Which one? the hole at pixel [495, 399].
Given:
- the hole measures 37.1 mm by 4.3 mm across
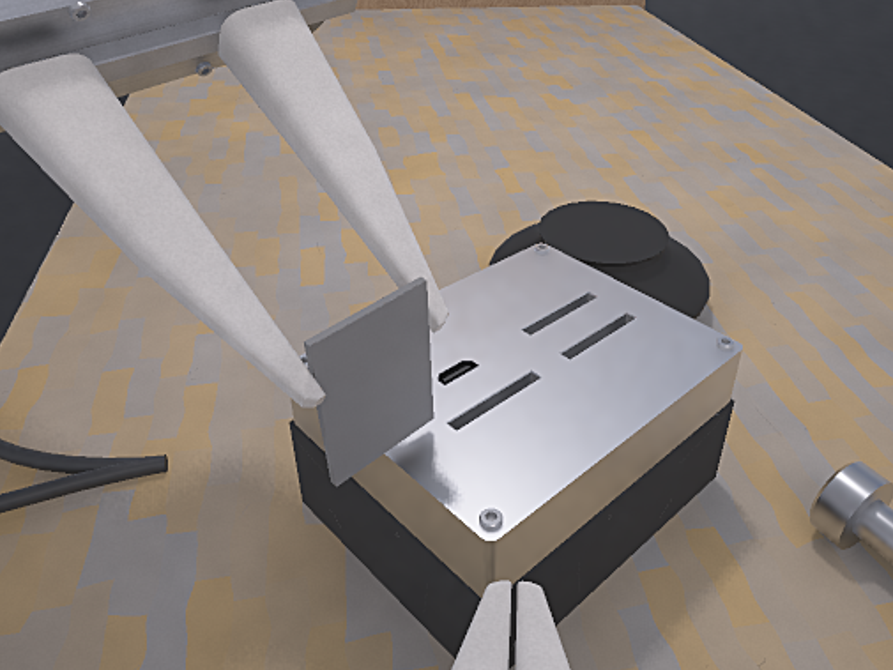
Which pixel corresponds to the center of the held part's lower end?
(384, 449)
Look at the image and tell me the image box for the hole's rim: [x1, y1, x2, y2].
[447, 371, 540, 429]
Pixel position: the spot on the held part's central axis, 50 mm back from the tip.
(369, 321)
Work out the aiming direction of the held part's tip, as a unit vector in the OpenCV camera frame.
[-0.04, 0.76, 0.64]
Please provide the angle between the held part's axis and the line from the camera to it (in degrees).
39°
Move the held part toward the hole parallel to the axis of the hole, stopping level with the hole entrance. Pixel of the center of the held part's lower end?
(385, 456)
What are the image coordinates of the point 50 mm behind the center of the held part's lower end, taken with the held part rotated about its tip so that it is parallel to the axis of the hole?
(373, 305)
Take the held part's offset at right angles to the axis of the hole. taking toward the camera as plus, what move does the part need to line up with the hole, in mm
-23.3 mm
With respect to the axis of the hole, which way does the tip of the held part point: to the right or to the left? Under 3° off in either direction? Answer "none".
none
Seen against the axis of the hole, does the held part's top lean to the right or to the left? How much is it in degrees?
Left, 1°
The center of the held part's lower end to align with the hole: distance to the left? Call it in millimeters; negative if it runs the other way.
-33.8
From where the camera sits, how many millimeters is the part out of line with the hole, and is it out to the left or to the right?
33.8 mm, to the left
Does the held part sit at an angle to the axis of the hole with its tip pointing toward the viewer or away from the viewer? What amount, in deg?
Away, 7°
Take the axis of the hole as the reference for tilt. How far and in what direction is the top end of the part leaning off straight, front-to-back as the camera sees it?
7° toward the camera
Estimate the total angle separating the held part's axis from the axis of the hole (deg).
7°
